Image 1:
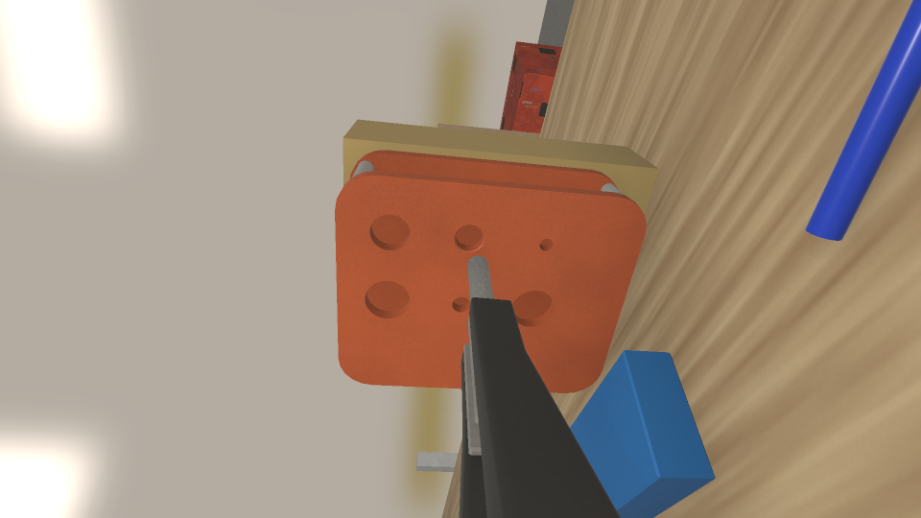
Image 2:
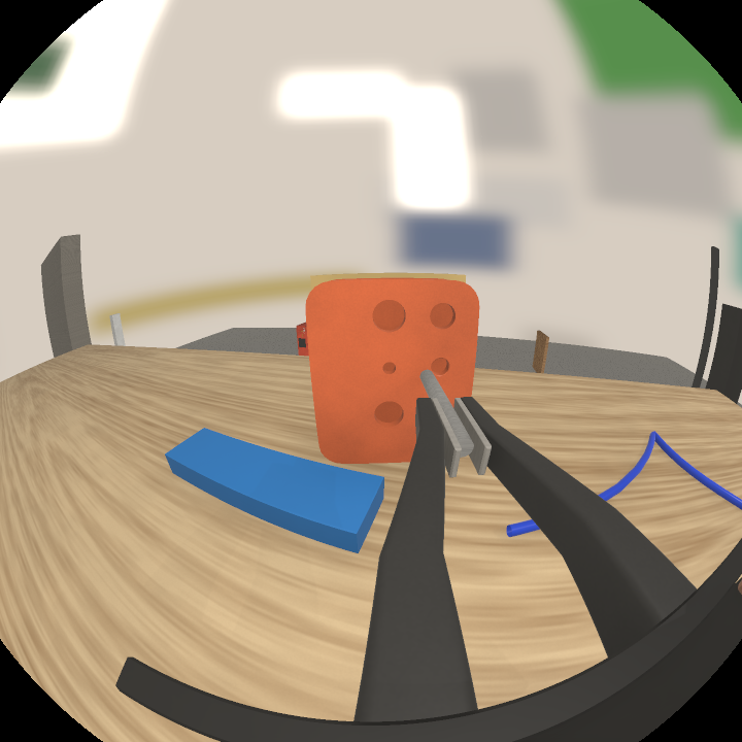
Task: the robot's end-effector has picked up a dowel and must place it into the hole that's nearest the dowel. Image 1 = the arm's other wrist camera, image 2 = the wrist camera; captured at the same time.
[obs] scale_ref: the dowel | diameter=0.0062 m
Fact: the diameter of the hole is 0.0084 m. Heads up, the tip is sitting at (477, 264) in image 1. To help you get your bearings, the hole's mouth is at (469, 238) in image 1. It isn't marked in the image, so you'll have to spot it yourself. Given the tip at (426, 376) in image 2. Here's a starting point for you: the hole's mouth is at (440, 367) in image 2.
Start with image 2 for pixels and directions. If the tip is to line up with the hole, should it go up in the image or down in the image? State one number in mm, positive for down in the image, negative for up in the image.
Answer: -3
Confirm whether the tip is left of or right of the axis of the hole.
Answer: Left
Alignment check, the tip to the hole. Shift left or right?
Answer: Right
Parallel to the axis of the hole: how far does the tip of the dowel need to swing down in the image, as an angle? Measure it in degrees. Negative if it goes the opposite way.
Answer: -1
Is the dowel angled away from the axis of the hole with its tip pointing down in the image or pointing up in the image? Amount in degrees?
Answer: 1° down
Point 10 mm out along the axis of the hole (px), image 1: (471, 254)
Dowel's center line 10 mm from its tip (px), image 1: (479, 281)
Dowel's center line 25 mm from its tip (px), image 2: (438, 399)
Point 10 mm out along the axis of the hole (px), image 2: (445, 374)
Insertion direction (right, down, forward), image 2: [-0.01, -0.34, 0.94]
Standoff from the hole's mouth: 3 mm
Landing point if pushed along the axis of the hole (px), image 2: (425, 373)
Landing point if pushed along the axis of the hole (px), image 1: (476, 259)
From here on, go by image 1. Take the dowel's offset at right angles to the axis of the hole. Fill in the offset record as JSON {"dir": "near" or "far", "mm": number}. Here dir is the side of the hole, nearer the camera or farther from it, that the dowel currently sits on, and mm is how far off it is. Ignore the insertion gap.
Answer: {"dir": "far", "mm": 7}
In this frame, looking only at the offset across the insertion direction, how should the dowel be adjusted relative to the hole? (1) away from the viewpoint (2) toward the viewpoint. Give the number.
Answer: 2
